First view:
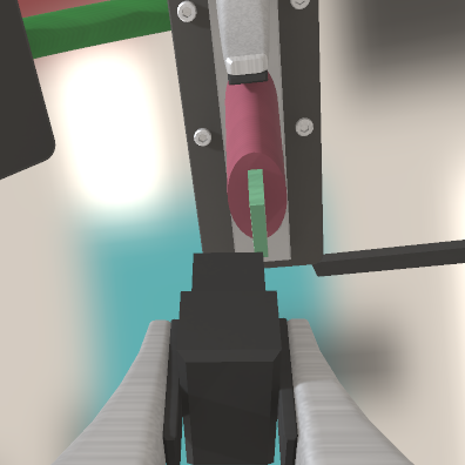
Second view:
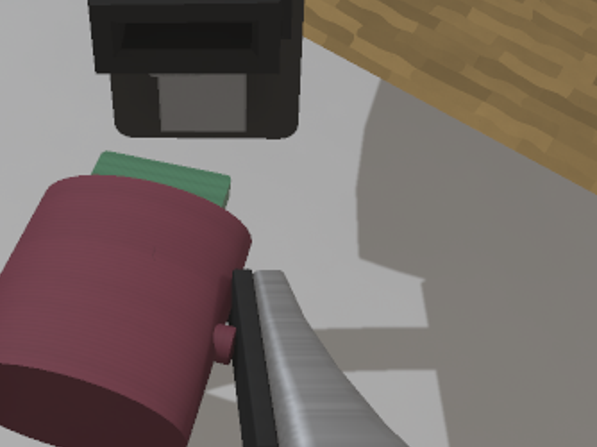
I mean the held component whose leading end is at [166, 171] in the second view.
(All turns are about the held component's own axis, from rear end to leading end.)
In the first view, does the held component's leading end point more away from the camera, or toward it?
toward
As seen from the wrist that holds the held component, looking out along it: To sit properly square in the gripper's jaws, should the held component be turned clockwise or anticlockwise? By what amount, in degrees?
clockwise, 0.1°
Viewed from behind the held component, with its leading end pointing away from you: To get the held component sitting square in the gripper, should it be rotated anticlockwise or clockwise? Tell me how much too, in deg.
clockwise, 0.1°
